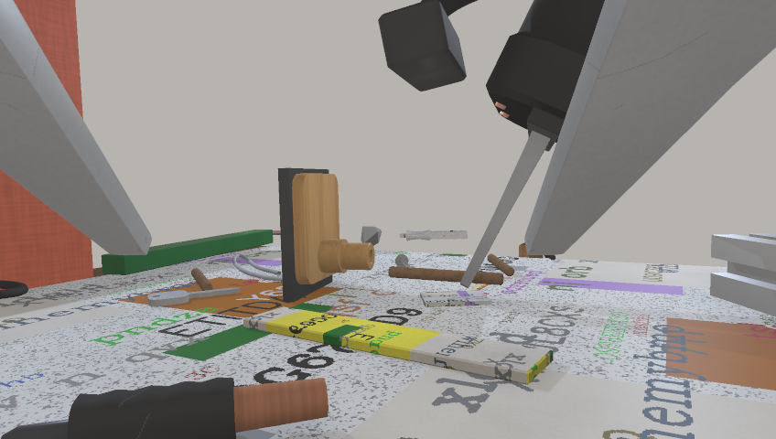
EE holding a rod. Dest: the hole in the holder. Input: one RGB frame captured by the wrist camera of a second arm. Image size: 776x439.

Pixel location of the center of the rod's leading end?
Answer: (389, 271)

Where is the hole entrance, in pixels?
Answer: (371, 256)

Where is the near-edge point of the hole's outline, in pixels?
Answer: (369, 256)

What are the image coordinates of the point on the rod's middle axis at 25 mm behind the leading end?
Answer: (436, 274)

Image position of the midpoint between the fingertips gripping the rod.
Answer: (465, 283)

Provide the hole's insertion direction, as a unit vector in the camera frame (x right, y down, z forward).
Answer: [-0.96, 0.00, 0.27]

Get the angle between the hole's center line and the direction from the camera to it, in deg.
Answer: 73

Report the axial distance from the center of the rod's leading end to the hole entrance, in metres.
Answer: 0.011

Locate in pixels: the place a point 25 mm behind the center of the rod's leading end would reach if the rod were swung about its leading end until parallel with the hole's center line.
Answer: (436, 272)

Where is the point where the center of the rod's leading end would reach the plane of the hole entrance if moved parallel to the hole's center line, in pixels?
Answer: (369, 271)

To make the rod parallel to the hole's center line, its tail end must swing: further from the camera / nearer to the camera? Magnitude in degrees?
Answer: 3° further

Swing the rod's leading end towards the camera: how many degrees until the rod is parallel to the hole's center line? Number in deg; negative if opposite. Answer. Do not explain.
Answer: 3

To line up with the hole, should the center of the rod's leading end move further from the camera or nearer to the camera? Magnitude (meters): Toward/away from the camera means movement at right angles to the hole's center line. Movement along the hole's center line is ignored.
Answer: 0.002 m further

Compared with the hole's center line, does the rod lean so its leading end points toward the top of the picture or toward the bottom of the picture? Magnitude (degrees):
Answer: 2° up

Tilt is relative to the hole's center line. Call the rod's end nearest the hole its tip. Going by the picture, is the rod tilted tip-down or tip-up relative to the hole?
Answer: tip-up

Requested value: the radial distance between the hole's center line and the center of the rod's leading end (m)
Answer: 0.008
